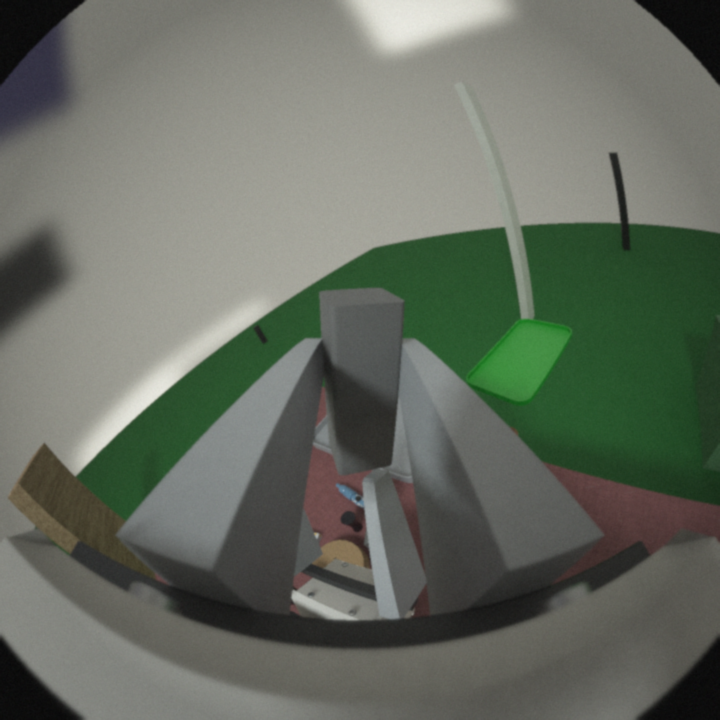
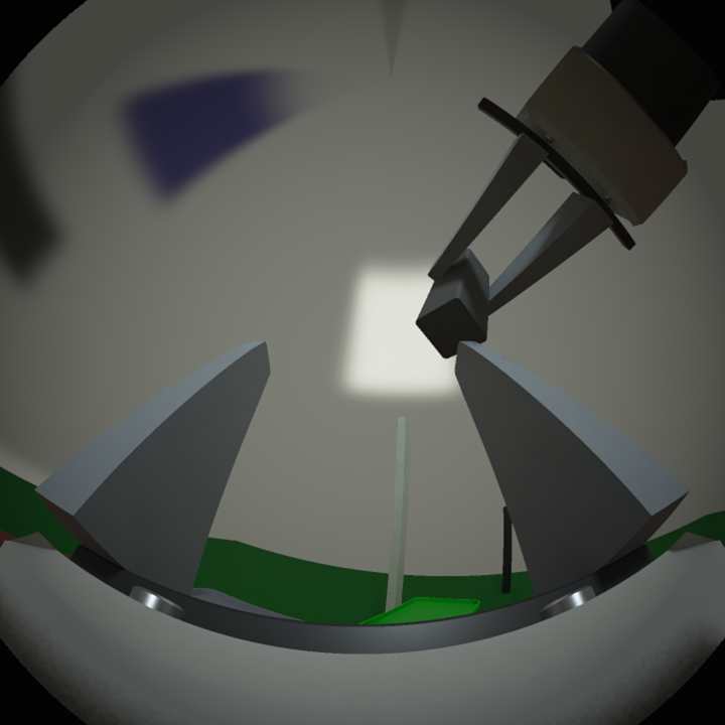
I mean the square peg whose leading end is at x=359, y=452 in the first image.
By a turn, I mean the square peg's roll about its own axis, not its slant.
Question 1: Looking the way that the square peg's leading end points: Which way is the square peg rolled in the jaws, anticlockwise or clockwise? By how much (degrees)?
Anticlockwise, 15.7°

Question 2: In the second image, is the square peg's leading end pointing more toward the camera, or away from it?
Toward

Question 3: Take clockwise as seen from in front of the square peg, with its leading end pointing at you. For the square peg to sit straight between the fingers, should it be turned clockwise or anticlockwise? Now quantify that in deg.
Anticlockwise, 15.7°

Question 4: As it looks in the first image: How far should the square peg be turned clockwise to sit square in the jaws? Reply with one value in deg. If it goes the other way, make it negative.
+15.7
